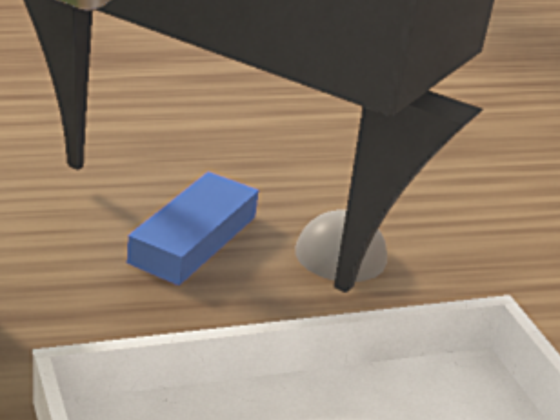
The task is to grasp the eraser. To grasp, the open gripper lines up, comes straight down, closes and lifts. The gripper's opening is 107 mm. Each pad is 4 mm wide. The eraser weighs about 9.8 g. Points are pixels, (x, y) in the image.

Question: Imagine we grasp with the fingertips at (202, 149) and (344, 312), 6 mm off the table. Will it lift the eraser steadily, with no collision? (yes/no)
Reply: no
